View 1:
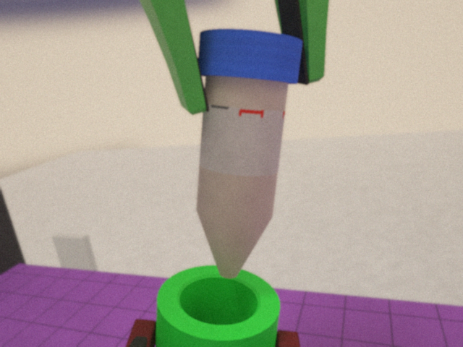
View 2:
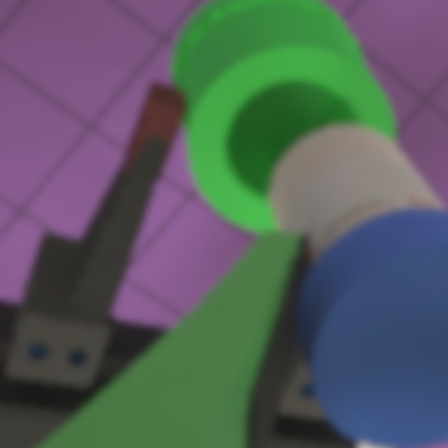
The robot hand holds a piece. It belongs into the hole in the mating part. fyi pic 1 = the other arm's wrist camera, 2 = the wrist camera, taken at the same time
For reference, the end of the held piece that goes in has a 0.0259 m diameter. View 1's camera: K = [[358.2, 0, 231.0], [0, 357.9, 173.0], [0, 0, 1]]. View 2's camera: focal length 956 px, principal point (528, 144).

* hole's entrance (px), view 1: (219, 296)
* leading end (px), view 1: (228, 273)
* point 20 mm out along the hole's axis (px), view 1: (223, 244)
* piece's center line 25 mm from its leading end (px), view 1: (234, 206)
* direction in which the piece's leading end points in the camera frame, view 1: [-0.09, 0.97, 0.22]
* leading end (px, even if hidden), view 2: (318, 148)
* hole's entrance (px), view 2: (295, 144)
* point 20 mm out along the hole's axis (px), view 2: (310, 183)
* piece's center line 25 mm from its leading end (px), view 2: (344, 195)
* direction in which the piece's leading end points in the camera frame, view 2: [-0.38, -0.34, 0.86]
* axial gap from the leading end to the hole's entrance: 7.5 mm
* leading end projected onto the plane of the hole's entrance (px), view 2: (312, 135)
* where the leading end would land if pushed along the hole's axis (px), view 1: (226, 292)
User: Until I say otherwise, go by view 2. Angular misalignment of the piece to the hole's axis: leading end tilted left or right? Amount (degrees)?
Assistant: 2° left
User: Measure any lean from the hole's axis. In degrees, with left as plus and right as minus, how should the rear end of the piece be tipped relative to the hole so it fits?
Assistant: +2°
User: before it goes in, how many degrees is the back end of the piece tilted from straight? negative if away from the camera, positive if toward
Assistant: +2°
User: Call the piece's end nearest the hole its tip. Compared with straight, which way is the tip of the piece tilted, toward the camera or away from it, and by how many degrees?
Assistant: Away from the camera, 2°
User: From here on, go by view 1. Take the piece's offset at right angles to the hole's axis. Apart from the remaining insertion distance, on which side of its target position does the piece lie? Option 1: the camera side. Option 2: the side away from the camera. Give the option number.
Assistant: 2
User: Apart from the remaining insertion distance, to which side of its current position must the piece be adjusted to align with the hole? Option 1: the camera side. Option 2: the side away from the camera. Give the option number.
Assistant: 1
